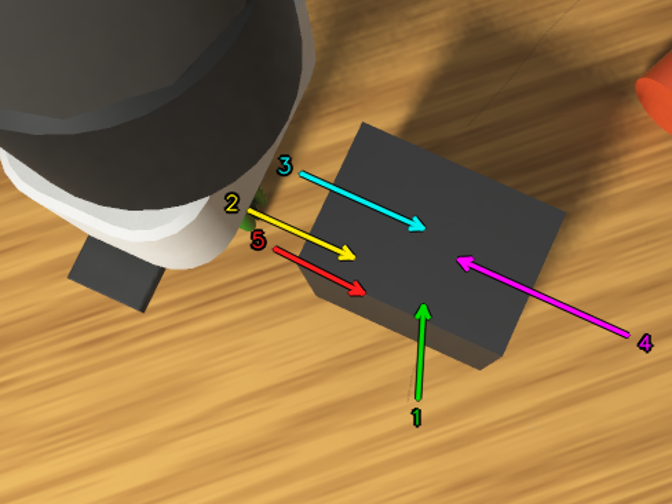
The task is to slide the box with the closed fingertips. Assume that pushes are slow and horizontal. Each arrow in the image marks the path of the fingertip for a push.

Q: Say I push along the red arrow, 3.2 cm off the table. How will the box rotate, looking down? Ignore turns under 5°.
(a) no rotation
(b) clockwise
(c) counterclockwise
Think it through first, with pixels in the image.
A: The push goes from (275, 249) to (362, 292).
In the image, it goes mostly right.
The center of mass is at (427, 258). Projected to the push's height, it's at (426, 263).
The push's line passes below the center of mass.
Pushing right, below the center of mass, turns it counterclockwise.
Answer: c
